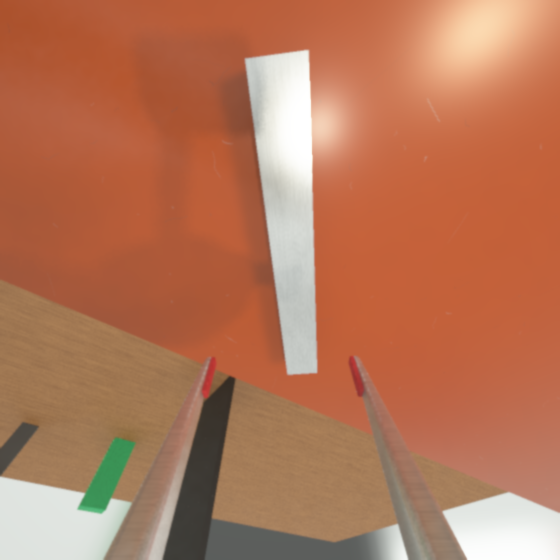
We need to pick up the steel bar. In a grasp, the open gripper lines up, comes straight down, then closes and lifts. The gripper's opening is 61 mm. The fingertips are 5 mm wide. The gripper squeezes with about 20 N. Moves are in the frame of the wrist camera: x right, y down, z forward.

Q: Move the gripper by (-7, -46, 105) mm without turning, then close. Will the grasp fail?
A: Yes

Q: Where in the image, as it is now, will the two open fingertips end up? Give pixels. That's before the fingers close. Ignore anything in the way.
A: (239, 270) and (307, 269)

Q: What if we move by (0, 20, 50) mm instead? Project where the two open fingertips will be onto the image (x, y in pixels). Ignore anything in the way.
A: (235, 365) and (327, 365)

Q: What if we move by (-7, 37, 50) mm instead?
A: (225, 390) and (317, 389)

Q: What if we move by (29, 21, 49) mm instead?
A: (279, 366) and (371, 365)

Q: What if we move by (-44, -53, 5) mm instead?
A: (127, 245) and (254, 244)

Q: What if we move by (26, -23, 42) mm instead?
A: (274, 302) and (370, 301)

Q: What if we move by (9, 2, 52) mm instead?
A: (249, 337) and (340, 336)

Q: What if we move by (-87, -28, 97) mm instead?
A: (145, 290) and (215, 289)
